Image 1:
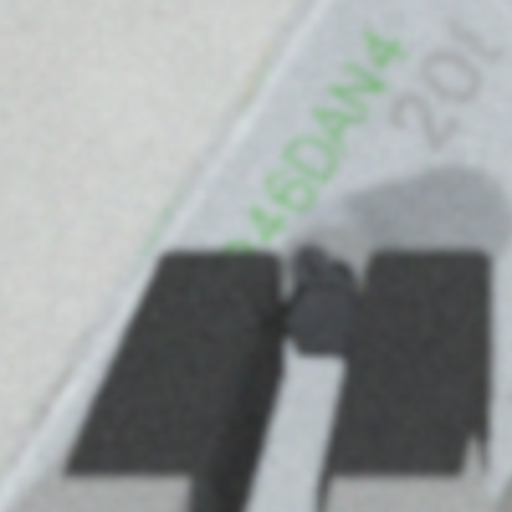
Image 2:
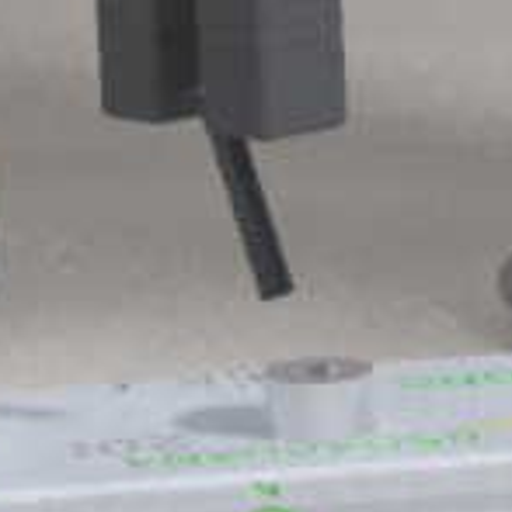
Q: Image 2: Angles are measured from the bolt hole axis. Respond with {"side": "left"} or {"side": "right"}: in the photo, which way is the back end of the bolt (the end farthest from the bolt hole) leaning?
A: {"side": "left"}
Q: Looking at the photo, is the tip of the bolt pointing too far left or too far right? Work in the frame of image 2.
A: It's pointing too far right.
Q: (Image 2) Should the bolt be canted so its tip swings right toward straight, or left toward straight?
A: Left
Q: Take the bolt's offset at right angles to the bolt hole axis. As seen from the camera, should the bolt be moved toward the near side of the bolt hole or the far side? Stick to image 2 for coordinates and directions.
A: far
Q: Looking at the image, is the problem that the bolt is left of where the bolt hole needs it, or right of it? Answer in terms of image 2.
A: It's left of it.
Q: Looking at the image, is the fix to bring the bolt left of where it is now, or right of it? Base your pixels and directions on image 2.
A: The fix is to bring it right.
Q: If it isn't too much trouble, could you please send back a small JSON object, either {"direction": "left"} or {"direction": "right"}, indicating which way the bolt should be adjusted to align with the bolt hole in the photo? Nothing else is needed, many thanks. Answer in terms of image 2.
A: {"direction": "right"}
